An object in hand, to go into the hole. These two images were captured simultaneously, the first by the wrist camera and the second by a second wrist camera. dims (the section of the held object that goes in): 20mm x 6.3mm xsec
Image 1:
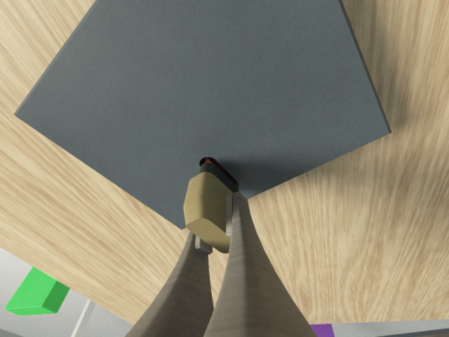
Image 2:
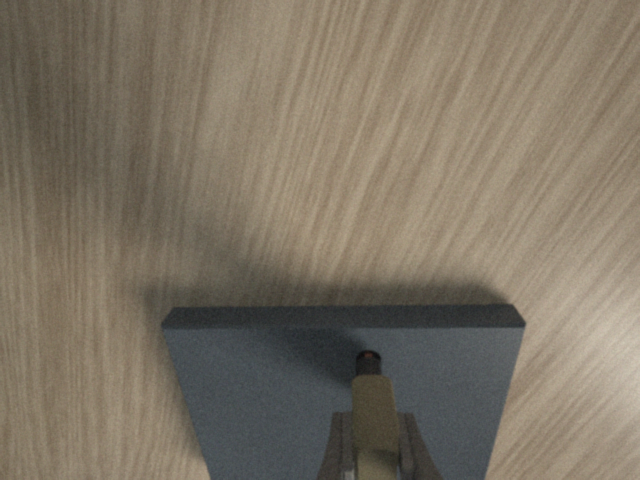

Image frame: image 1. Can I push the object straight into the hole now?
Yes. It's lined up and straight, so push it straight in.
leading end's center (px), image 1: [220, 179]
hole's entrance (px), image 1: [220, 175]
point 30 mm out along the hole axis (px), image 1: [213, 244]
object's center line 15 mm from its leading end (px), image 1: [217, 210]
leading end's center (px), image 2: [369, 382]
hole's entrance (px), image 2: [368, 377]
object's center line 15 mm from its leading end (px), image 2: [373, 433]
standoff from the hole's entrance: 2.2 mm
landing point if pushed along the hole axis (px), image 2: [368, 376]
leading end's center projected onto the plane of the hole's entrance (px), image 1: [220, 175]
